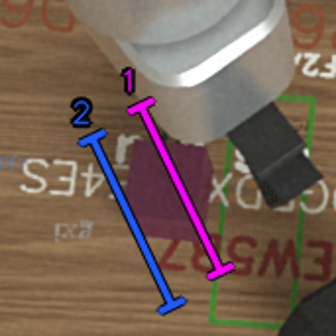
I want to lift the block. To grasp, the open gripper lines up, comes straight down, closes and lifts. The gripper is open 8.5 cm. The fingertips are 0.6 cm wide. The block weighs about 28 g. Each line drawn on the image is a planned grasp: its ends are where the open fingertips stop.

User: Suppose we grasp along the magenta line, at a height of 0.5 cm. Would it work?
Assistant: Yes
